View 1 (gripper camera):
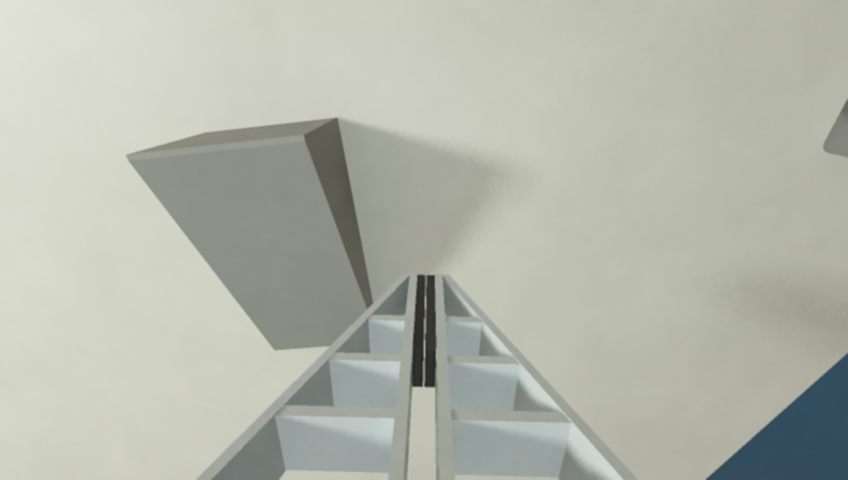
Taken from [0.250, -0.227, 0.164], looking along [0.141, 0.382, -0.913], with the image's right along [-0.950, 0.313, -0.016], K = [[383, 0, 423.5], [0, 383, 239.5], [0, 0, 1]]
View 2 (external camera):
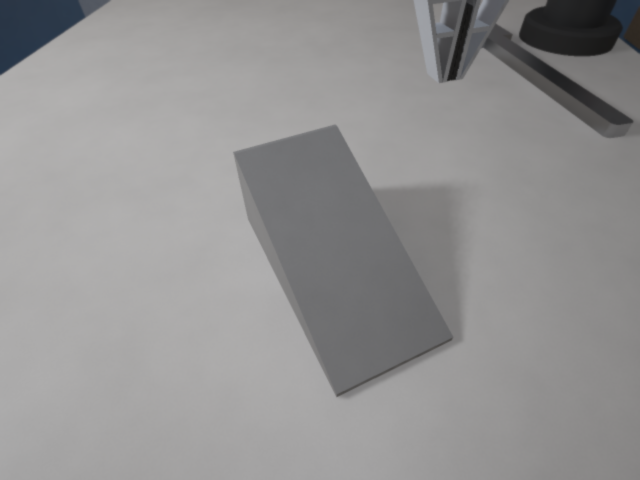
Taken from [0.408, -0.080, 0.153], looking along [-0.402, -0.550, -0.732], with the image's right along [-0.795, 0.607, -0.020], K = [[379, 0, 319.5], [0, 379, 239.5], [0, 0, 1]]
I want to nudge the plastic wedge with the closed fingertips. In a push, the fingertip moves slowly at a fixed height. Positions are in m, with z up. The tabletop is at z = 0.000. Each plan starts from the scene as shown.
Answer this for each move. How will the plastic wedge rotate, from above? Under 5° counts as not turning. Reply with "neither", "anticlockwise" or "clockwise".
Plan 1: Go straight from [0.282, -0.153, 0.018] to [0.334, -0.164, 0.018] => clockwise
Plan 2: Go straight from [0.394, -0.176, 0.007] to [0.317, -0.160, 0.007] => anticlockwise
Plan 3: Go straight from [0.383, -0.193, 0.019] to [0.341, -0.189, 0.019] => neither
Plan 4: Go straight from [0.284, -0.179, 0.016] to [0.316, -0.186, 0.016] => neither
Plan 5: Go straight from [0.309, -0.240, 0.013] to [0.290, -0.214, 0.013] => clockwise
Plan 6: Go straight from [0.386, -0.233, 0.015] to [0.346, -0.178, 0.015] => anticlockwise
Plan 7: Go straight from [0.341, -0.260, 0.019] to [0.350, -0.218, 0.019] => anticlockwise
